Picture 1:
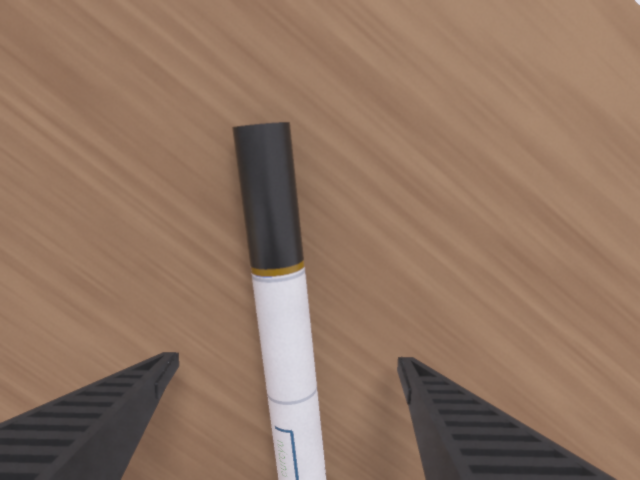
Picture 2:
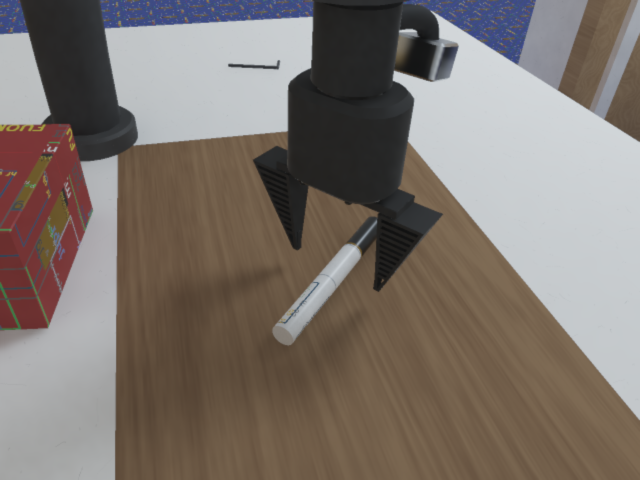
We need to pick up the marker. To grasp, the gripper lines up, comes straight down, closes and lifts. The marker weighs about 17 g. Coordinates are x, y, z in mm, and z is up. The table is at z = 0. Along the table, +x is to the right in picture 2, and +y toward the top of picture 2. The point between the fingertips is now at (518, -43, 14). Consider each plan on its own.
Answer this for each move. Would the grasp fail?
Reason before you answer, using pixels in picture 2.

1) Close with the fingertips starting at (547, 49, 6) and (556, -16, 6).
Open fingertips: (365, 204) and (382, 253)
Their height above the table: 6 mm
Way in: clear.
The fingers overlap it by 10 mm from their tips.
They only catch its edge, so the first finger pushes it aside.
Answer: Yes

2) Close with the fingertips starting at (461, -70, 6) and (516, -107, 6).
Open fingertips: (254, 299) and (333, 343)
Their height above the table: 6 mm
Way in: clear.
The fingers overlap it by 11 mm from their tips.
Width at the pads: 15 mm
Once gripped, the pads press on it head-on.
Weight: about 17 g
Center of mass: (334, 273), 54 mm horizontally from the middle of where it's gripped
The pads can hold that.
Answer: No
